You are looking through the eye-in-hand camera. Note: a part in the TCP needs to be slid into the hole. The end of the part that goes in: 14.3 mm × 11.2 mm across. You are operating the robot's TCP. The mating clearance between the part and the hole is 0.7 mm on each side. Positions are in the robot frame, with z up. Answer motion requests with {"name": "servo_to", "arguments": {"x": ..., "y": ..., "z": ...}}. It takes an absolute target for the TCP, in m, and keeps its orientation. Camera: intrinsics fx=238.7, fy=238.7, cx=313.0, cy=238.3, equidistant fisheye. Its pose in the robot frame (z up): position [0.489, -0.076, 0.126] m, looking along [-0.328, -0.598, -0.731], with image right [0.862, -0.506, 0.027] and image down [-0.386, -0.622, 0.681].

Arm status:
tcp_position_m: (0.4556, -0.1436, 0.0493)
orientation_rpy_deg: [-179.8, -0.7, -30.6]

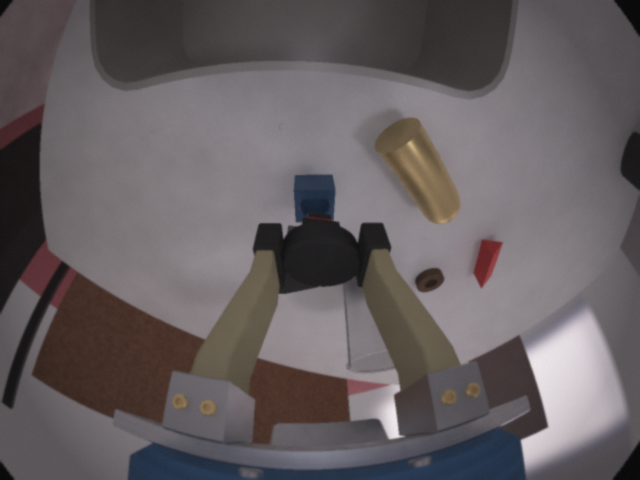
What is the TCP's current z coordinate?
0.0493 m
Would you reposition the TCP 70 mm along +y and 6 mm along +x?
{"name": "servo_to", "arguments": {"x": 0.4616, "y": -0.0736, "z": 0.0493}}
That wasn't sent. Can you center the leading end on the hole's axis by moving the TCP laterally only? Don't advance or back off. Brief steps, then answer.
Now at (0.4556, -0.1436, 0.0493)
Move by (-0.0002, 0.0034, 0.0000)
x: 0.4556 - 0.0002 = 0.4554
y: -0.1436 + 0.0034 = -0.1402
z: 0.0493 + 0.0000 = 0.0493
Final answer: {"name": "servo_to", "arguments": {"x": 0.4554, "y": -0.1402, "z": 0.0493}}
